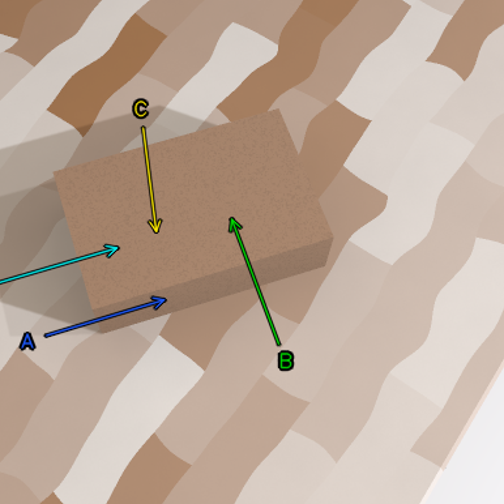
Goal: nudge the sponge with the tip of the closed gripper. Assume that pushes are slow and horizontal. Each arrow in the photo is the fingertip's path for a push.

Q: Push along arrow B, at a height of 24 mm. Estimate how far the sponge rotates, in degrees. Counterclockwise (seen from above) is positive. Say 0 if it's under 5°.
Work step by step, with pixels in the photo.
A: The push goes from (278, 344) to (231, 219).
In the photo, it goes mostly up.
The center of mass is at (191, 219). Projected to the push's height, it's at (190, 209).
The push's line passes right of the center of mass.
Pushing up, right of the center of mass, turns it counterclockwise.
Answer: 21
